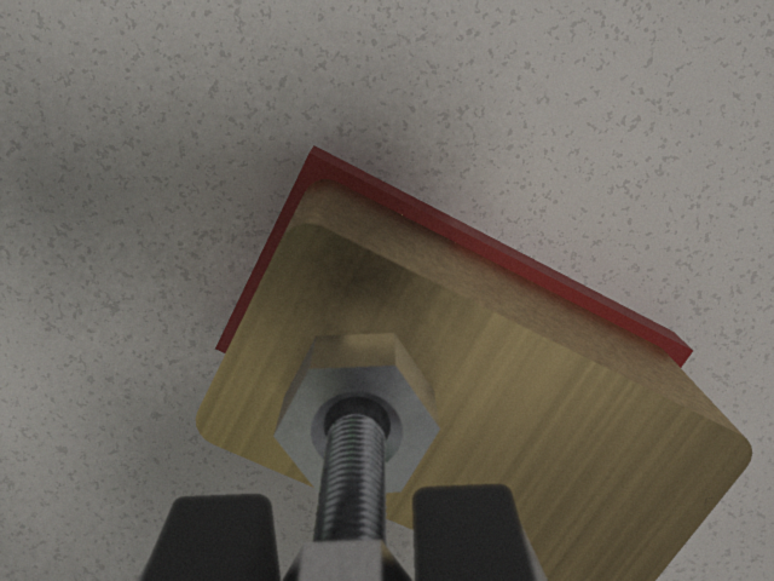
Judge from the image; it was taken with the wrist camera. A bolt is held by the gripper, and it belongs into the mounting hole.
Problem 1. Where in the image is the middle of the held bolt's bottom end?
(355, 438)
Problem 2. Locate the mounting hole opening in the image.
(356, 432)
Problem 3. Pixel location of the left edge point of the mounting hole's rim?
(322, 430)
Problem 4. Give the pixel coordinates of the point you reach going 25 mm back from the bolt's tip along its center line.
(347, 571)
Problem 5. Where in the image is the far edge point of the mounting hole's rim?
(355, 461)
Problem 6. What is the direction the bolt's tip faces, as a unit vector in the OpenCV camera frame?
[-0.01, -0.34, 0.94]
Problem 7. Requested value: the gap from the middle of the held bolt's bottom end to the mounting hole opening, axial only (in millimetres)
2.6 mm
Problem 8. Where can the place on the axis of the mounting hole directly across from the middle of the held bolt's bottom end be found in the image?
(356, 442)
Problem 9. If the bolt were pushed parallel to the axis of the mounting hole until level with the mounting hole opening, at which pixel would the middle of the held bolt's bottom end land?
(356, 428)
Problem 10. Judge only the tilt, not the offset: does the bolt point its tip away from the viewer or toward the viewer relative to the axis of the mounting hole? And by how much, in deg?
0°
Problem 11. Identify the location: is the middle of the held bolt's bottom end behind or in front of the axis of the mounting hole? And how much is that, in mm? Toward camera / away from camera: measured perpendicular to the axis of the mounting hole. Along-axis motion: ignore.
In front, 0.6 mm
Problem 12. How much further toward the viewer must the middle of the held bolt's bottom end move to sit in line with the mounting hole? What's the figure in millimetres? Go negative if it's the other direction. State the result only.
-0.6
